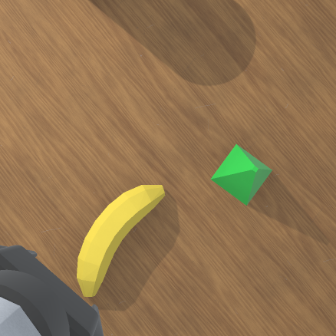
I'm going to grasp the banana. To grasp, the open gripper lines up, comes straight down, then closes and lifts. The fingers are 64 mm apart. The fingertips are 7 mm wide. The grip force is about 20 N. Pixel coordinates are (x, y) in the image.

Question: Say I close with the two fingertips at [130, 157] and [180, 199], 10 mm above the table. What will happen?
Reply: A finger catches its edge, and pushes it aside.
